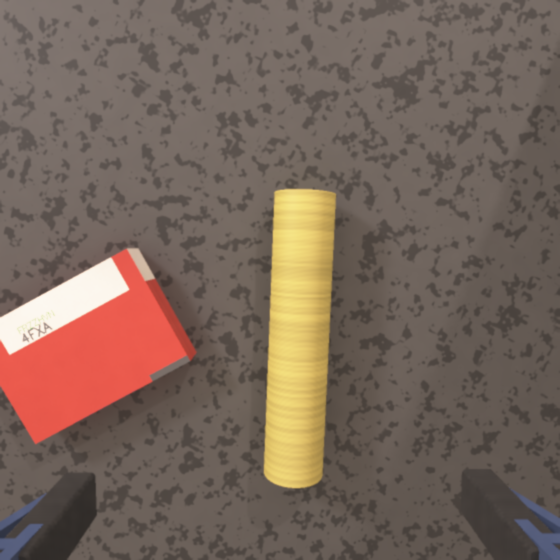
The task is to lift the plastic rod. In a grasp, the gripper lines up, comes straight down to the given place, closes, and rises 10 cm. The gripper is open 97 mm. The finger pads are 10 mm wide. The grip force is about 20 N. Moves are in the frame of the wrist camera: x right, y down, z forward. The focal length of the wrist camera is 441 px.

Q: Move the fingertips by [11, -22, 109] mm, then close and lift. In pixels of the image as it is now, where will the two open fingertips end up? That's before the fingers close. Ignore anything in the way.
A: [206, 347] and [394, 346]

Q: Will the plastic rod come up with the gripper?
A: No

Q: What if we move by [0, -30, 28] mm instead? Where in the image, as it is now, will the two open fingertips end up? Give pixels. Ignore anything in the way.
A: [132, 363] and [425, 361]

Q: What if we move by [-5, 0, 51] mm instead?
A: [139, 429] and [393, 427]

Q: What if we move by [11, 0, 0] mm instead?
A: [137, 494] and [500, 491]

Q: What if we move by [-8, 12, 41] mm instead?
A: [121, 473] and [392, 471]

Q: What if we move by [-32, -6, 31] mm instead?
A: [38, 430] and [327, 428]

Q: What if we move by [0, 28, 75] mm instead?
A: [168, 475] and [390, 473]
